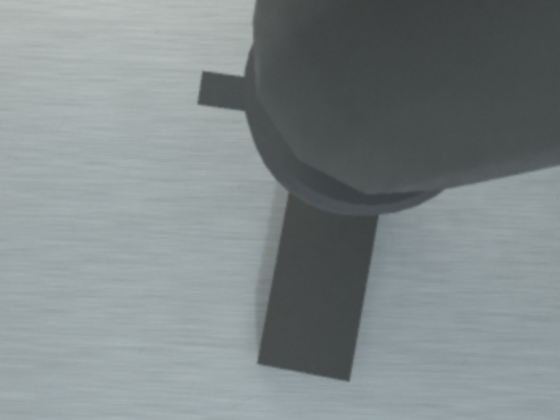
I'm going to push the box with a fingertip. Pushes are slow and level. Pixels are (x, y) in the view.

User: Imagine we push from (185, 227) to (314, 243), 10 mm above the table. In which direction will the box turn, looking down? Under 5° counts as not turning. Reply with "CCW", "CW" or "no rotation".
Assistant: CW
